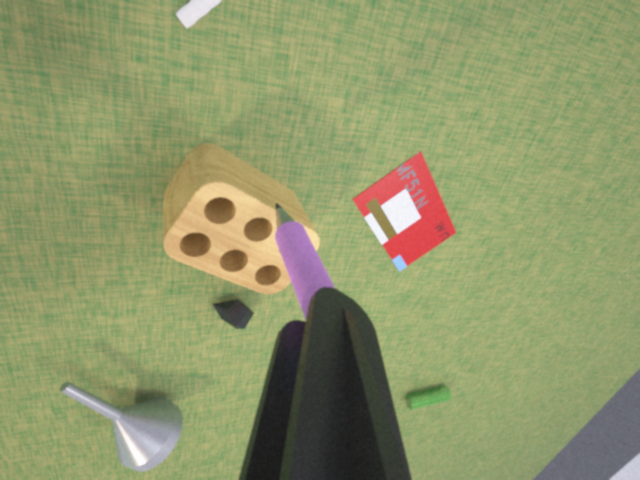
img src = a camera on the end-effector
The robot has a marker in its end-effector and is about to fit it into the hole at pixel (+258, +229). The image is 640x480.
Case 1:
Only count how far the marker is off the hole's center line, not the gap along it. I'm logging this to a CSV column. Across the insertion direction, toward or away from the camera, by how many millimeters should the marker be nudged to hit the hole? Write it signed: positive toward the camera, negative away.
-11.5

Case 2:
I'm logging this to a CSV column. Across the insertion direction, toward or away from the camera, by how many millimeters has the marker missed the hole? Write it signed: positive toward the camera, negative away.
11.5

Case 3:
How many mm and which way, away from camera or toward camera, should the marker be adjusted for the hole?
11.5 mm away from the camera.

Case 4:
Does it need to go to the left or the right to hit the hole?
left

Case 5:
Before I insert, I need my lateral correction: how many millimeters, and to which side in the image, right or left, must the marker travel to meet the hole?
12.7 mm, left
